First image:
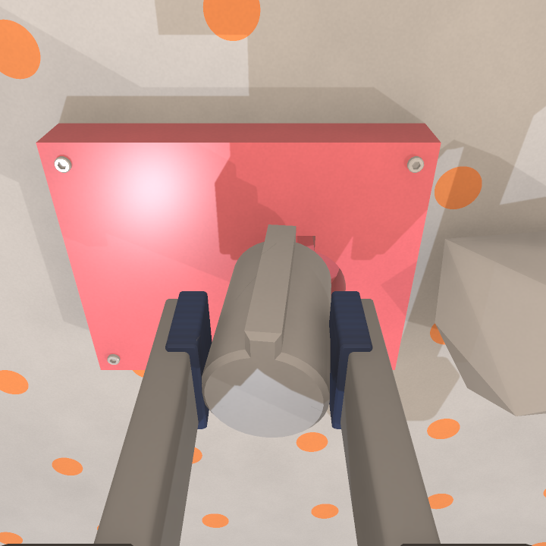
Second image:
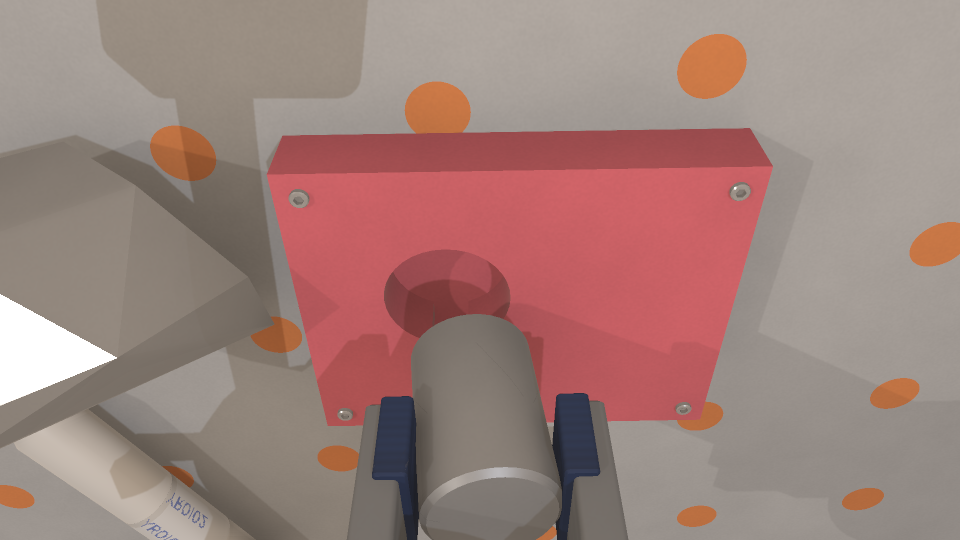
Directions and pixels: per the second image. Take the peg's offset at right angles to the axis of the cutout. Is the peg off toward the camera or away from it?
away
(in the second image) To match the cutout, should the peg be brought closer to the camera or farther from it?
Closer
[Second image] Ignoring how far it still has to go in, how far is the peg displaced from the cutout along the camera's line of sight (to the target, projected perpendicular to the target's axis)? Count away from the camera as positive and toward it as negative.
+9.5 mm
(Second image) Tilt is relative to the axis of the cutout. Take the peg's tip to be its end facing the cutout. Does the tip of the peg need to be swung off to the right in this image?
Yes.
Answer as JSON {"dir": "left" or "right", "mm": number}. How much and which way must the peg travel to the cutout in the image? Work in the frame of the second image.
{"dir": "left", "mm": 5.4}
